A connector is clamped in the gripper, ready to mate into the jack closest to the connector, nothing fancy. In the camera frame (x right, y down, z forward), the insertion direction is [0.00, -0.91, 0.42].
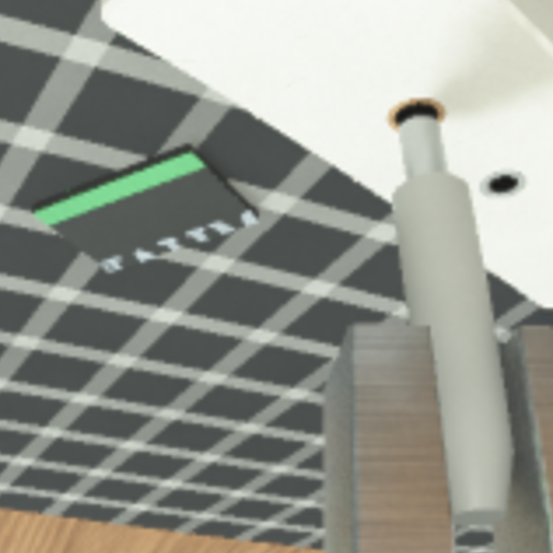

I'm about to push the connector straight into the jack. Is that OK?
Yes. It's lined up and straight, so slide it straight in.
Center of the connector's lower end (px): (418, 125)
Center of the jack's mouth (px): (416, 116)
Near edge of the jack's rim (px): (413, 102)
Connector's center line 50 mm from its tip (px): (474, 498)
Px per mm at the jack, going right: 7.7
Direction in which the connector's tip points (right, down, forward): [0.00, -0.91, 0.42]
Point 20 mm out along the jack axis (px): (439, 247)
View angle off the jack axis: 53°
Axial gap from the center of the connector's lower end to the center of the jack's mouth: 1.6 mm
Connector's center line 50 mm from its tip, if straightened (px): (474, 498)
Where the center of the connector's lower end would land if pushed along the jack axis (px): (416, 115)
